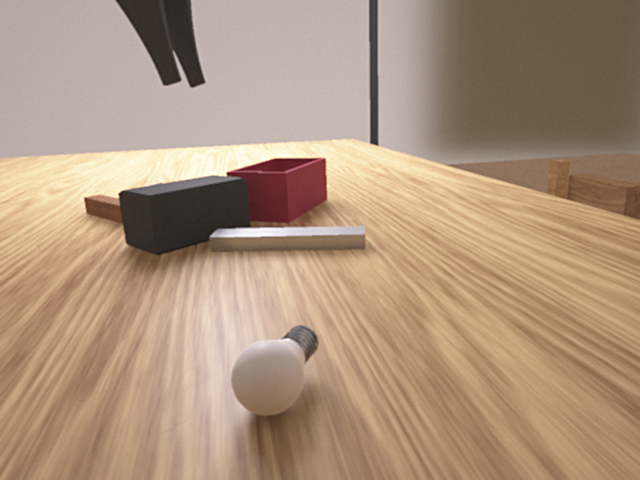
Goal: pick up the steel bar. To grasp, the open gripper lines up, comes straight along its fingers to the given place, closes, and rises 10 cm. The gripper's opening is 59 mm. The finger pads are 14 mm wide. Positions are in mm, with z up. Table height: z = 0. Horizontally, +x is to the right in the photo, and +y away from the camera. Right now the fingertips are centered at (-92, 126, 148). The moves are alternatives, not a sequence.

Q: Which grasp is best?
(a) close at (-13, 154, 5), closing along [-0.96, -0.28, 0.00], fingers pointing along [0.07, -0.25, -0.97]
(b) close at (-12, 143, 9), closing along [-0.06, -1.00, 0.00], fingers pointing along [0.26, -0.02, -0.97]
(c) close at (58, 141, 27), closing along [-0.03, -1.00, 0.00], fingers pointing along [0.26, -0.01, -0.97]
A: (b)

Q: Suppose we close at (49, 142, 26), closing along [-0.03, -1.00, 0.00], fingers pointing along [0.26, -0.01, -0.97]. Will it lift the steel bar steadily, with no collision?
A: No

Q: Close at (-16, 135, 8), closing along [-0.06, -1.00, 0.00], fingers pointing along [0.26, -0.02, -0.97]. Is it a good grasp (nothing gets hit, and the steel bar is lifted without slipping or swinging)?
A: Yes

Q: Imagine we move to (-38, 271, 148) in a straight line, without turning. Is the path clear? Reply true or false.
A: true

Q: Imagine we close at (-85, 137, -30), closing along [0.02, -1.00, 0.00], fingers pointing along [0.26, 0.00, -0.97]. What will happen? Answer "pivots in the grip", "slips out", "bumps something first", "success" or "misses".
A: bumps something first

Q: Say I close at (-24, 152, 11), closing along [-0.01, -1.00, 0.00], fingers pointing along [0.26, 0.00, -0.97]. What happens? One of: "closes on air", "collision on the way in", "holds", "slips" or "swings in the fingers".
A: holds

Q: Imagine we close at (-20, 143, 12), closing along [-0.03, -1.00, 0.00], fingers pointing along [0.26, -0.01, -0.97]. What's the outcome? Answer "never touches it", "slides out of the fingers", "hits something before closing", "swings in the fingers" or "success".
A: success

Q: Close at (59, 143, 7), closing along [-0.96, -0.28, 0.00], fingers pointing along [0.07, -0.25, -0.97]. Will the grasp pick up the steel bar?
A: No

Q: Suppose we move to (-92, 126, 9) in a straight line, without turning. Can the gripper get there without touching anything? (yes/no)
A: no

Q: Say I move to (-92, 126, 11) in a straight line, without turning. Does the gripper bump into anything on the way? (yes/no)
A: yes

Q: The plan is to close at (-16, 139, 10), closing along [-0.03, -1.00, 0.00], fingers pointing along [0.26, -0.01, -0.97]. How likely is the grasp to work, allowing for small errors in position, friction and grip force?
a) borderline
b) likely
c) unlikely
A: b

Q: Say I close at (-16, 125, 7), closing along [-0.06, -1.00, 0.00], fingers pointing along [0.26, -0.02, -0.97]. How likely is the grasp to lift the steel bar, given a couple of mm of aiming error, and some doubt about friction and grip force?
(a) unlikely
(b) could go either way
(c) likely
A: b
